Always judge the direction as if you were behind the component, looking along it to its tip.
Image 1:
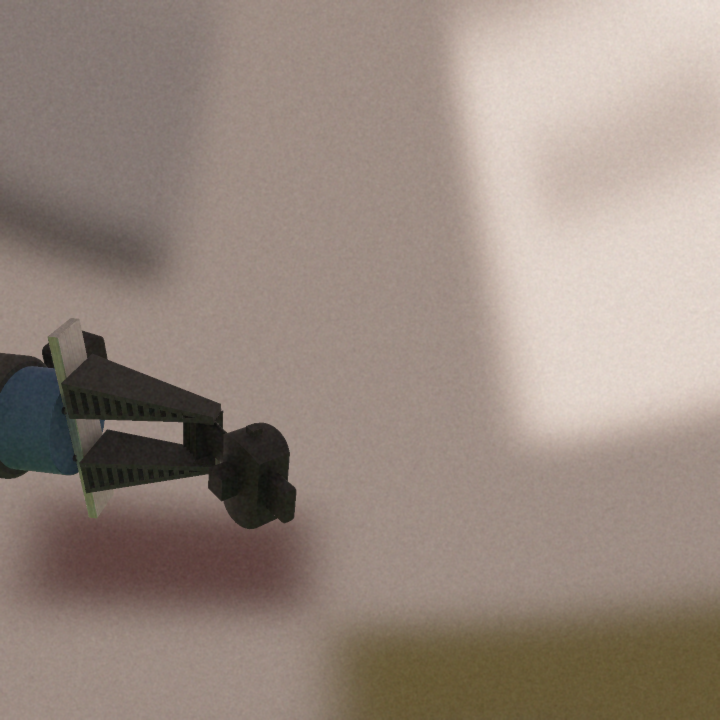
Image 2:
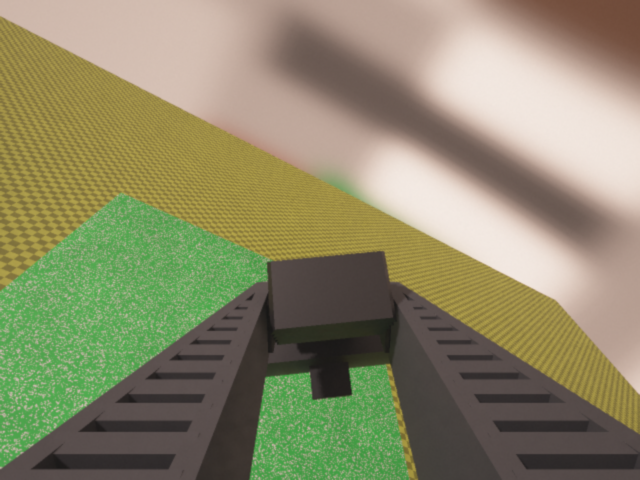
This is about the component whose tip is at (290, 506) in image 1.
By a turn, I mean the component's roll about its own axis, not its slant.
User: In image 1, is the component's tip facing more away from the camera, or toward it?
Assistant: toward
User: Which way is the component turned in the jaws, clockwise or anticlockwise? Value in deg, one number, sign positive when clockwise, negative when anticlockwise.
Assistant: -6
